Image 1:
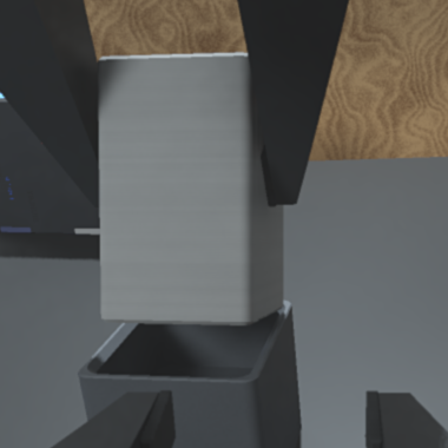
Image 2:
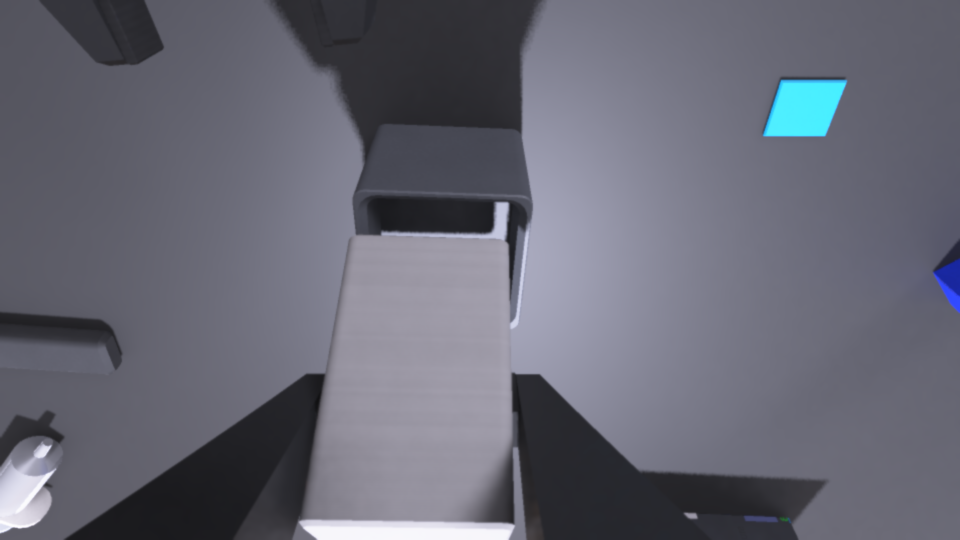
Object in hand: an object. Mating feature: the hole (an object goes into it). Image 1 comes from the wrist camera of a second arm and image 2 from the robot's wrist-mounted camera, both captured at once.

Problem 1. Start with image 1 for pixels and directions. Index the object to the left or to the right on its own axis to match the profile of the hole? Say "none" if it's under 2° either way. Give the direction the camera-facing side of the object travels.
none
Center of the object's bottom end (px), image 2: (431, 278)
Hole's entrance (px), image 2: (442, 266)
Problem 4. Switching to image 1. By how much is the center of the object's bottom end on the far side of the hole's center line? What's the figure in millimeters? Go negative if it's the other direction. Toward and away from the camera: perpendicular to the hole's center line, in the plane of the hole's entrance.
-1.6
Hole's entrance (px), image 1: (193, 334)
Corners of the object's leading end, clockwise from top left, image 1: (102, 322), (159, 306), (281, 308), (248, 325)
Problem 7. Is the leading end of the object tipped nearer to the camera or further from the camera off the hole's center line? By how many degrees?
Nearer, 18°
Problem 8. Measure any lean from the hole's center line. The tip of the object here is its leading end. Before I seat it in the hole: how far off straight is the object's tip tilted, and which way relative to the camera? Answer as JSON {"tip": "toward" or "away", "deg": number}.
{"tip": "toward", "deg": 18}
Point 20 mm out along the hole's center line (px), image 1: (184, 268)
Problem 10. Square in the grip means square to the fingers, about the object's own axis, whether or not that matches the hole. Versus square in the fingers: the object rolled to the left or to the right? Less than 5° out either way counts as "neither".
neither
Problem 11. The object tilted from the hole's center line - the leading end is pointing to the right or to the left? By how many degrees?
Left, 7°
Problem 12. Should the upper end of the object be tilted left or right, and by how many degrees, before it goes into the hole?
Left, 7 degrees
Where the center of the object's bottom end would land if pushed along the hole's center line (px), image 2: (433, 264)
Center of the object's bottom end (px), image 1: (199, 314)
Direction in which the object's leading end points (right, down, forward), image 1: [0.00, 1.00, 0.04]
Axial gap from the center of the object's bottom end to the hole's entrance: 6.5 mm
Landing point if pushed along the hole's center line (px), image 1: (202, 335)
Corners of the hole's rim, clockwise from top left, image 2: (364, 201), (521, 206), (509, 322), (375, 318)
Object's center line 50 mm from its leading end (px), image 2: (418, 464)
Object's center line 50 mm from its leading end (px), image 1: (198, 131)
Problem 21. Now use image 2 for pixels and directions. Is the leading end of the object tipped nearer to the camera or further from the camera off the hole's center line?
Nearer
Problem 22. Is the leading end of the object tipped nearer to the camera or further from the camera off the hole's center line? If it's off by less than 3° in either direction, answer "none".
Nearer
